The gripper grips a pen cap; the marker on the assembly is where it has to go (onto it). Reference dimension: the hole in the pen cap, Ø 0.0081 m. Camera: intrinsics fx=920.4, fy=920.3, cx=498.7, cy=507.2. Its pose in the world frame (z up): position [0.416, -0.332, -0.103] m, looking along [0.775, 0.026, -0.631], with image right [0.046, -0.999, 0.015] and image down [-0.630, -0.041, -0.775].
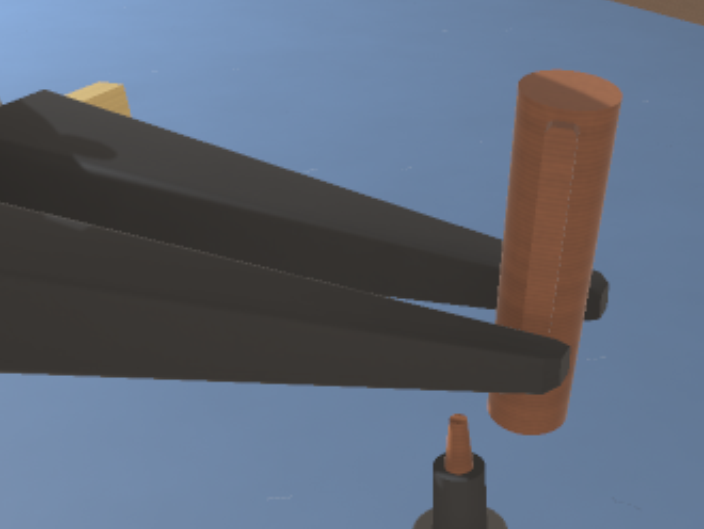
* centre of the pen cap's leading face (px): (527, 410)
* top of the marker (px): (458, 418)
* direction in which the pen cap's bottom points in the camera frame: [-0.08, 0.71, 0.70]
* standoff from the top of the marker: 1 mm
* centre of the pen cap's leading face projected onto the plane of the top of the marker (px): (526, 415)

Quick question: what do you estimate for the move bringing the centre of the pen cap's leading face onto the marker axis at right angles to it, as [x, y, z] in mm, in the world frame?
[-1.4, 8.5, 0.0]

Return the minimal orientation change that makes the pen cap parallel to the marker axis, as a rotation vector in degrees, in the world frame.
[-4, 5, 0]

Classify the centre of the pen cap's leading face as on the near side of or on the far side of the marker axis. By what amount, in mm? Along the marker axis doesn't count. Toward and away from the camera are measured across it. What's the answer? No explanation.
far side, 1 mm

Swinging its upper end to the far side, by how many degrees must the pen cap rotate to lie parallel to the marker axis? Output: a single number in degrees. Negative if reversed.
5.7

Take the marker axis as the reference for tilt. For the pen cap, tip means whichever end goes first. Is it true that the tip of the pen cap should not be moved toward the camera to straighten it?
No

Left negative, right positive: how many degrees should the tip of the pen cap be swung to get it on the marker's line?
4.0°

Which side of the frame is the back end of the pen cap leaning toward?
Right

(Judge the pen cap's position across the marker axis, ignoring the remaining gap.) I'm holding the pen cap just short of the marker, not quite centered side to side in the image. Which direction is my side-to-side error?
Rightward.

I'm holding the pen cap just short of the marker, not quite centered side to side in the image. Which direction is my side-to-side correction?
Leftward.
